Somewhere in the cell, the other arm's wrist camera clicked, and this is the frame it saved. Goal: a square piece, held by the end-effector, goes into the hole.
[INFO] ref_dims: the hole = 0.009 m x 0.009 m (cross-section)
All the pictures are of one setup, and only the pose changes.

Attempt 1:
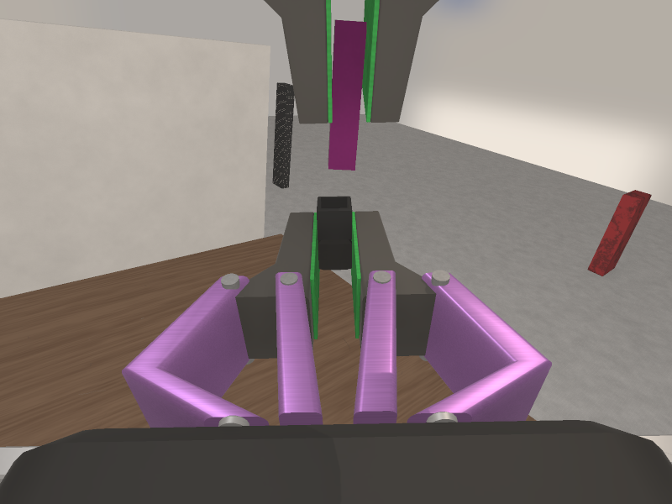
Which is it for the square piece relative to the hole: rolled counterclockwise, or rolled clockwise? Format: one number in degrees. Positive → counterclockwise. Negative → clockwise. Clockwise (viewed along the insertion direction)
1
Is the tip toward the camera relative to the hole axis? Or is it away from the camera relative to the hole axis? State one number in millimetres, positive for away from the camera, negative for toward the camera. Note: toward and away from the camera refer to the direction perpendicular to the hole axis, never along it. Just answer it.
2.5
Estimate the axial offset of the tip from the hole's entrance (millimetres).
11.8

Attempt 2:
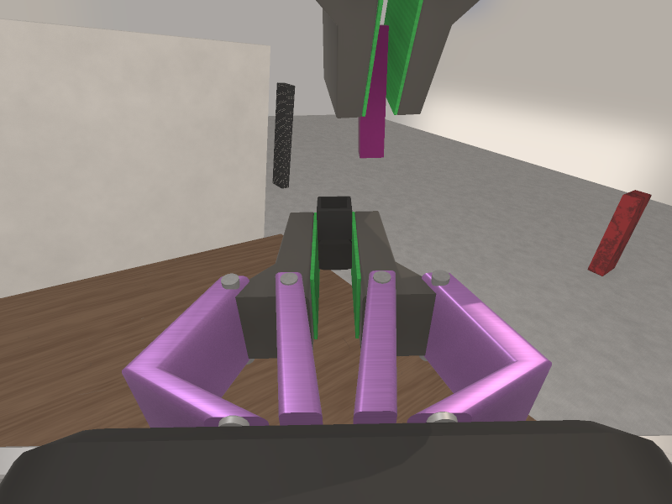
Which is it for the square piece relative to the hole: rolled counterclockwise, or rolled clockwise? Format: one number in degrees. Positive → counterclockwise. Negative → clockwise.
1
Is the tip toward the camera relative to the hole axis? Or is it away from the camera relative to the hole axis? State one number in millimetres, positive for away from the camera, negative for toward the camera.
20.0
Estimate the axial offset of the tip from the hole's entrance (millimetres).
10.2

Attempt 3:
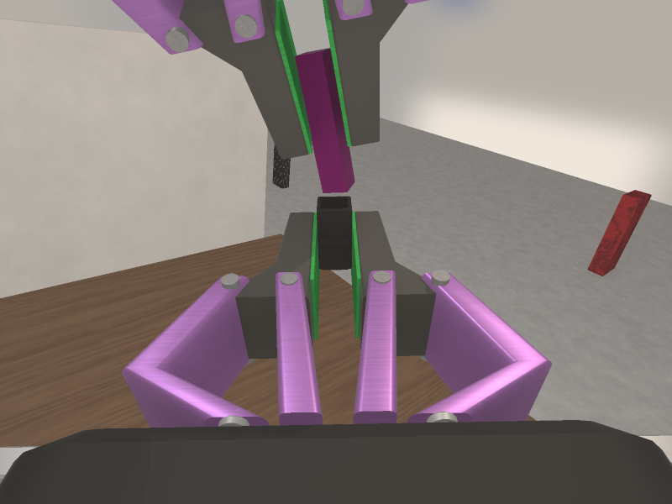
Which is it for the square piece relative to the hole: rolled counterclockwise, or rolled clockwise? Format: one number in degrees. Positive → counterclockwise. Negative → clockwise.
-20
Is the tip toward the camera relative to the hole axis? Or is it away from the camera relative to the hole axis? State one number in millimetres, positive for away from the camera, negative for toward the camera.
0.8
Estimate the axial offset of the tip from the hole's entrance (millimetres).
5.0

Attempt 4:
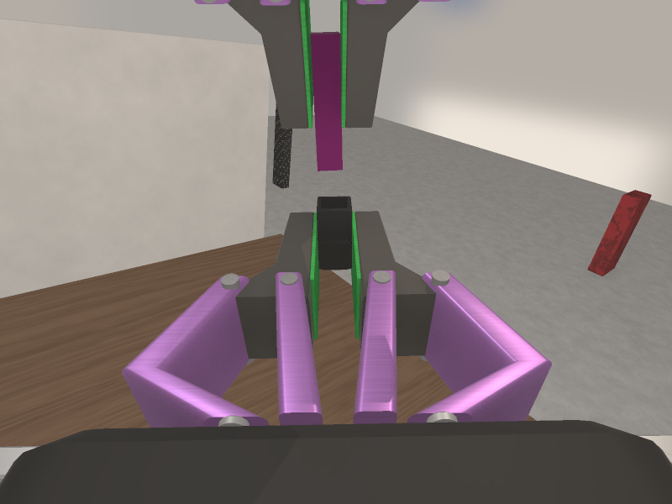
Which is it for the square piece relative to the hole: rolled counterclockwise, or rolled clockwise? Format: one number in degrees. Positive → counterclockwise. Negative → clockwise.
3
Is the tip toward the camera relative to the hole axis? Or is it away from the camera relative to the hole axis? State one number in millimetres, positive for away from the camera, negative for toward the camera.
11.4
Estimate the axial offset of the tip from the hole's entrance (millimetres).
8.6
